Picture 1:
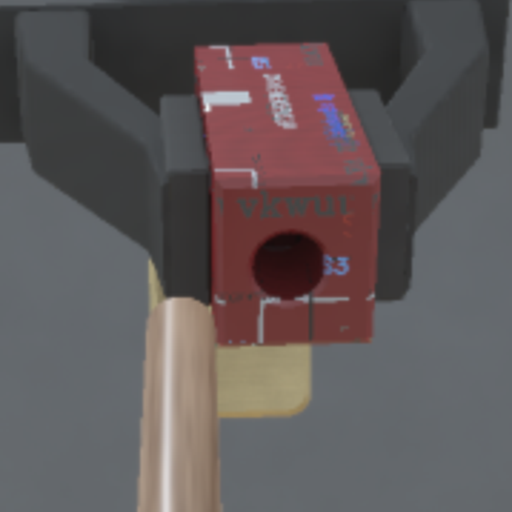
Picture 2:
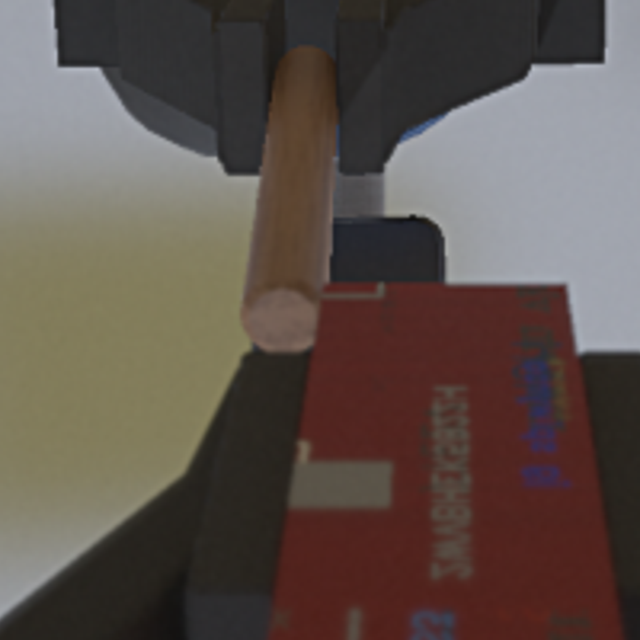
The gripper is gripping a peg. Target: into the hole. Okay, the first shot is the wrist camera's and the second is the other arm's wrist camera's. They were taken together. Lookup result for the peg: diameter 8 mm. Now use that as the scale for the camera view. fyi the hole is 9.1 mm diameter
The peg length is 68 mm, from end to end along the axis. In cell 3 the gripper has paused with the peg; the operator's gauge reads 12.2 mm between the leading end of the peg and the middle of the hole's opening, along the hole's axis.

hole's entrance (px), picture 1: (289, 268)
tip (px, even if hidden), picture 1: (180, 324)
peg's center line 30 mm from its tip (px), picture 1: (179, 458)
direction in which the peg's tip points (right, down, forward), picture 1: [0.01, -0.55, 0.84]
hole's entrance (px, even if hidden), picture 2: (434, 395)
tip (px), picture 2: (283, 319)
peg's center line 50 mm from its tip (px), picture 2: (302, 124)
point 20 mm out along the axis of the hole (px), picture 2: (435, 296)
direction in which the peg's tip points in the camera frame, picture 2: [0.04, 0.45, -0.89]
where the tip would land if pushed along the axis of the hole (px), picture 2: (271, 382)
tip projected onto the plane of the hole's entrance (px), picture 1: (177, 282)
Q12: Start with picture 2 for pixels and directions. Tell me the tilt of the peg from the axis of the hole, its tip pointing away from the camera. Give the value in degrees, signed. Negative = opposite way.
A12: 1
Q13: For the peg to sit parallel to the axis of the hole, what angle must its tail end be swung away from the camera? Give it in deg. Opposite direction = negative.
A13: 1
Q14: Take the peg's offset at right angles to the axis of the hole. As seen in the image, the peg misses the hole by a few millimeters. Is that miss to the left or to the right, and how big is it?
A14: To the left, 14.0 mm
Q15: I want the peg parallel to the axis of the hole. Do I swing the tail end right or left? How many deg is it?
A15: right, 2°
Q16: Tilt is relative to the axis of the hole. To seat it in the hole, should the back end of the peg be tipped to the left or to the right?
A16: right
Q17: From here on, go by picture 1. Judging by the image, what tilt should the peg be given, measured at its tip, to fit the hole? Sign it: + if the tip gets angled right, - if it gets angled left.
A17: -2°
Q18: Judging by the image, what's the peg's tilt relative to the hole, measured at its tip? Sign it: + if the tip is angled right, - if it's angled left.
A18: 2°
